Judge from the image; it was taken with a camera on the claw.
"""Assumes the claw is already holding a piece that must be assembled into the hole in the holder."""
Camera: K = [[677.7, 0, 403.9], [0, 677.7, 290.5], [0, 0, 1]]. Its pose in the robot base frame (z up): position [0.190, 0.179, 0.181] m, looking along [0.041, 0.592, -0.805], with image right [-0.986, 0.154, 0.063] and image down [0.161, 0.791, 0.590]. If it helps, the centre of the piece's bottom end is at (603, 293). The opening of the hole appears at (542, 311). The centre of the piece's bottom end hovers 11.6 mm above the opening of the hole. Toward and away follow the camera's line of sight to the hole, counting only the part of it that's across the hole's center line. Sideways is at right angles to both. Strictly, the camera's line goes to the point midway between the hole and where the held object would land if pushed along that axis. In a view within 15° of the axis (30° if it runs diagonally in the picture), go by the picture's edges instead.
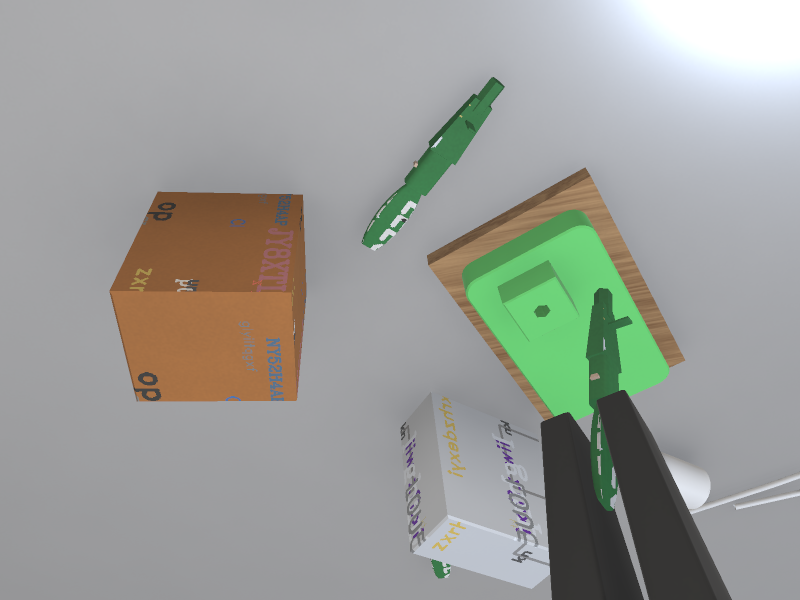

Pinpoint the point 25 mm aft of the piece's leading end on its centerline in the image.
(603, 376)

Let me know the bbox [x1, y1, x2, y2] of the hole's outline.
[534, 305, 550, 317]

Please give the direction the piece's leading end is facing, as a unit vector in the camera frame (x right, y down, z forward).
[0.20, -0.70, 0.69]

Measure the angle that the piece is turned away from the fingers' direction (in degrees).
14 degrees

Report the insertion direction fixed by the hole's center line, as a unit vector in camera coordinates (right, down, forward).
[-0.06, -0.59, 0.80]

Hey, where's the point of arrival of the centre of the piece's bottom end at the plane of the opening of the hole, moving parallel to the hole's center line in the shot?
(589, 266)

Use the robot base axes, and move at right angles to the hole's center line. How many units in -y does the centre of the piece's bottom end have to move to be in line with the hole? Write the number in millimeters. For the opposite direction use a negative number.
-12.1

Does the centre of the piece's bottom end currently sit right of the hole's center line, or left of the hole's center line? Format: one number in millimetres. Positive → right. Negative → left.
15.3

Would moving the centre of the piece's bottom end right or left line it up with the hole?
Left

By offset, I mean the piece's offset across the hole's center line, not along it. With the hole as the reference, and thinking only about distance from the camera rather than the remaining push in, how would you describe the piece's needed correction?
Further from the camera

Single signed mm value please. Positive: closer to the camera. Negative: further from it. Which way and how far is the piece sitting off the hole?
7.9

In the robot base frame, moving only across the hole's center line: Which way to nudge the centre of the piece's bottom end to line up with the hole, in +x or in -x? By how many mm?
+x, 12.3 mm

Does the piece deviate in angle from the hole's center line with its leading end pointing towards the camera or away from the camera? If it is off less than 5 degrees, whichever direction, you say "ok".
ok

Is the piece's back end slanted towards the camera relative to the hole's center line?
No

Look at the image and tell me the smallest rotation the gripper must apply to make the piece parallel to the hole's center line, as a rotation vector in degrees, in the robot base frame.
[7, -16, 0]

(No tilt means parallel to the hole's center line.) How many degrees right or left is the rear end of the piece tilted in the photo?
17° left.

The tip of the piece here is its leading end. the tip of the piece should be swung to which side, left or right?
left
